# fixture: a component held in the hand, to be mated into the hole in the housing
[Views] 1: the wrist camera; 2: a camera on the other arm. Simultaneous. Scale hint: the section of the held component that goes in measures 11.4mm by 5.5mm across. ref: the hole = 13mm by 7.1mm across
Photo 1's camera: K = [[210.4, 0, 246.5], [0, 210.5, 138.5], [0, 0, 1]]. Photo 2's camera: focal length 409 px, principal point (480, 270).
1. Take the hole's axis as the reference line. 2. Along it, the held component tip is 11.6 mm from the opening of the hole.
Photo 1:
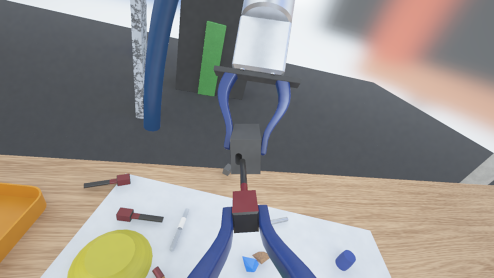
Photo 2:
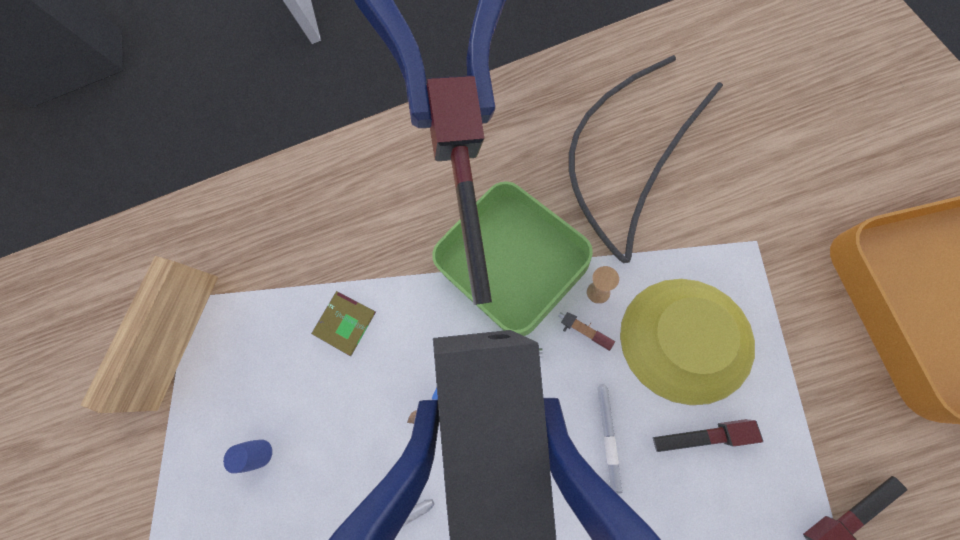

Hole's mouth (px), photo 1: (238, 159)
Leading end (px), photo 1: (242, 163)
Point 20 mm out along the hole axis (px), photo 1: (237, 168)
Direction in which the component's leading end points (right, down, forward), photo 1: [-0.04, -0.36, 0.93]
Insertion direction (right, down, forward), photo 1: [0.02, -0.32, 0.95]
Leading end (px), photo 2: (482, 303)
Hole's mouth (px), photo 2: (498, 336)
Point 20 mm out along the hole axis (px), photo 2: (493, 278)
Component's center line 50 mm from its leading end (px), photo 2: (460, 161)
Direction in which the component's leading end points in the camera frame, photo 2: [0.15, 0.98, -0.08]
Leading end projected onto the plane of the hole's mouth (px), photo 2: (485, 338)
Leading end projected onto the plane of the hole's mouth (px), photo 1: (243, 158)
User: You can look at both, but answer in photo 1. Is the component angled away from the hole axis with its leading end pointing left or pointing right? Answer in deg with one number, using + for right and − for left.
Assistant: -4
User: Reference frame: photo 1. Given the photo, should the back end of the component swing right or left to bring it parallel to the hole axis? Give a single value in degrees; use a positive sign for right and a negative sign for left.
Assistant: -4
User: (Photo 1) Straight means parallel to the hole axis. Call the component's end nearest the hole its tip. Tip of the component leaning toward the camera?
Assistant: Yes
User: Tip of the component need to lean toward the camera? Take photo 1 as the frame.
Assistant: No
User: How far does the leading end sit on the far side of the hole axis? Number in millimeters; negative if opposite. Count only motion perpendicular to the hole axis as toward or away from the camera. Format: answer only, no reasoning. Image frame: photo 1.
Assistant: -0.9
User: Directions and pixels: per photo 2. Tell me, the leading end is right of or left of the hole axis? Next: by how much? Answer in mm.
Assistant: Left, 4.5 mm
